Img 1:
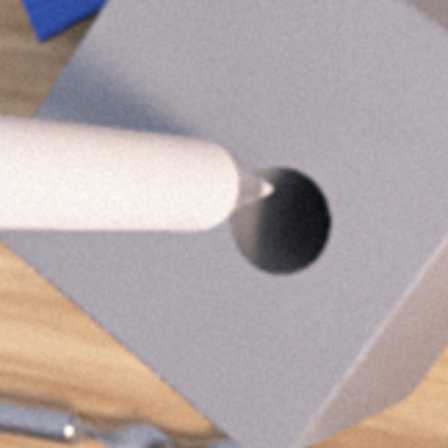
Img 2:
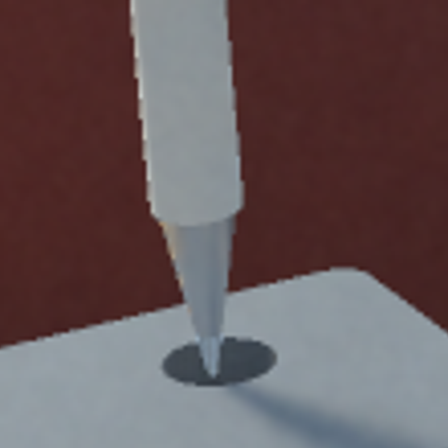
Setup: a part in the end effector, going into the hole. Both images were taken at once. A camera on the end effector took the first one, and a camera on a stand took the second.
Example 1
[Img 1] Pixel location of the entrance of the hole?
(280, 221)
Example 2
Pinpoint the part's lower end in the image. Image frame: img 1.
(268, 189)
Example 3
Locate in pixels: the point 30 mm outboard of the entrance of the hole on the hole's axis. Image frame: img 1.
(156, 242)
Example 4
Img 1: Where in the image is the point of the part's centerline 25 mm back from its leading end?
(161, 182)
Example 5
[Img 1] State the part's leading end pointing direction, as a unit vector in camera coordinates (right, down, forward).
[0.40, 0.02, 0.92]
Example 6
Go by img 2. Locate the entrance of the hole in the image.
(219, 361)
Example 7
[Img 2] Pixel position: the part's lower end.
(212, 373)
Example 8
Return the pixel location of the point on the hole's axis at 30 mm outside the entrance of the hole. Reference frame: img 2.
(198, 64)
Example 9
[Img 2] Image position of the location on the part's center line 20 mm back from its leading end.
(194, 181)
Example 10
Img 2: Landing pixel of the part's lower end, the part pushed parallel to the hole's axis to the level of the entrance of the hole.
(212, 376)
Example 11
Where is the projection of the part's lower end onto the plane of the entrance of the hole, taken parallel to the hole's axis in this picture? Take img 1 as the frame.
(269, 188)
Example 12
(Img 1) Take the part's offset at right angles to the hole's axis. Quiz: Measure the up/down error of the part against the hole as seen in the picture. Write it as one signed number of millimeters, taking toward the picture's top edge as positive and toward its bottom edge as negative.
+3.4 mm
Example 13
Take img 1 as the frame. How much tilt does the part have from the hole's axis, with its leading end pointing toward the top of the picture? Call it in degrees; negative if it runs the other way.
-4.2
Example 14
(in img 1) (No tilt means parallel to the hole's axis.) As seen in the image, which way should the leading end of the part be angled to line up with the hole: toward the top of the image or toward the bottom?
top
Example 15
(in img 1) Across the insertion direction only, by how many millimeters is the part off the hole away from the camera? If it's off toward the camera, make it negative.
+0.6 mm
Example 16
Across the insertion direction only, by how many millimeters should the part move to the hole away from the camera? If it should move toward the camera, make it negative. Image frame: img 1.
-0.6 mm
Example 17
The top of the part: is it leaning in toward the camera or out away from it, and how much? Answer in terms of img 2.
In toward the camera, 4.1 degrees
